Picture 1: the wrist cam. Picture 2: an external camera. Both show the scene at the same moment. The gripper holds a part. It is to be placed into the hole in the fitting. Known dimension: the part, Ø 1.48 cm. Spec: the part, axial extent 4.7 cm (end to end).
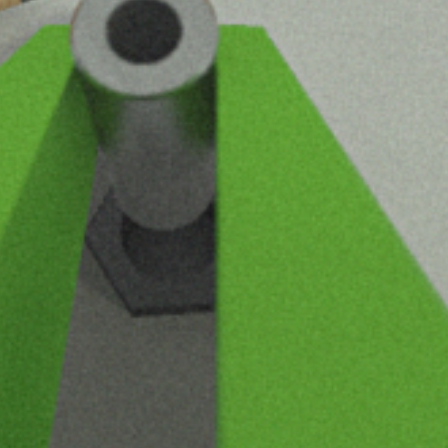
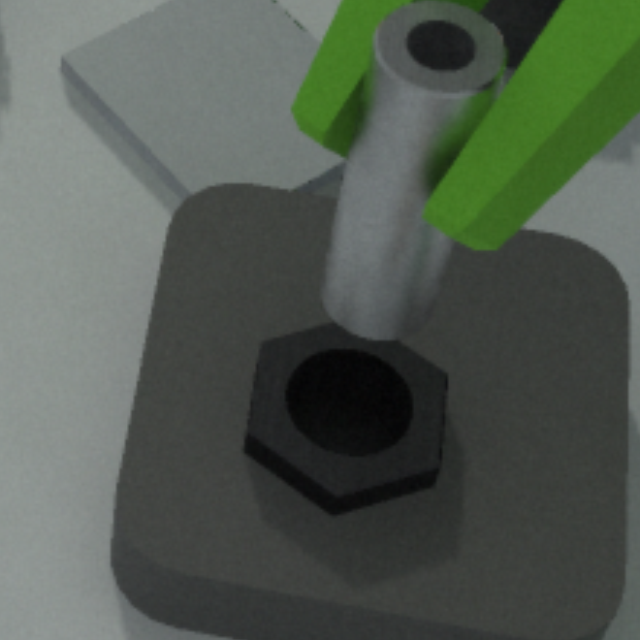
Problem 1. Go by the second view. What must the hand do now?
It's lined up and straight, so push it straight in.
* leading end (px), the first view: [164, 180]
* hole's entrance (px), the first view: [172, 230]
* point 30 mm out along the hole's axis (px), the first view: [164, 173]
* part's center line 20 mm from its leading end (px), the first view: [157, 129]
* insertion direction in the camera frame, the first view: [0.00, 0.38, 0.92]
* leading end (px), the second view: [377, 293]
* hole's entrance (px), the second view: [349, 401]
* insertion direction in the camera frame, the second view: [-0.01, 0.63, 0.78]
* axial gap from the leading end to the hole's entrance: 26.1 mm
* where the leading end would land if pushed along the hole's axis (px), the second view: [349, 403]
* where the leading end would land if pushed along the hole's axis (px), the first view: [171, 228]
